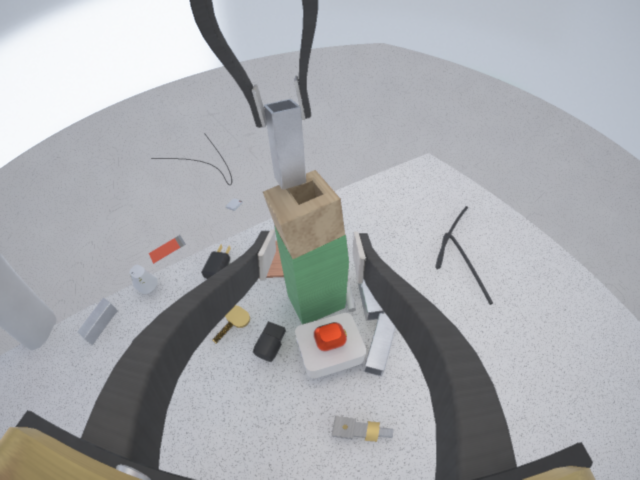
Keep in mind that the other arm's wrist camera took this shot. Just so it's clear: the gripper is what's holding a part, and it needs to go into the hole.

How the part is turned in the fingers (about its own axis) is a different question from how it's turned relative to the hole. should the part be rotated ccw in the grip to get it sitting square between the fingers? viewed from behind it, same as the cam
no

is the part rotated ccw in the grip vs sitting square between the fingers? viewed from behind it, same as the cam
yes

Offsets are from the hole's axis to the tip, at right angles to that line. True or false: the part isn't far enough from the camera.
False

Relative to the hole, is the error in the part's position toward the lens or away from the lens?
Away from the lens

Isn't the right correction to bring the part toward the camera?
Yes

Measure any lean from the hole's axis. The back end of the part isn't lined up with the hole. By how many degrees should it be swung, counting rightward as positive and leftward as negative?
-7°

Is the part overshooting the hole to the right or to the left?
left

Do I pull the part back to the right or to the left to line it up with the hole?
right

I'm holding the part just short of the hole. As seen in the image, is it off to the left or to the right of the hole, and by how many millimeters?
To the left, 9.4 mm
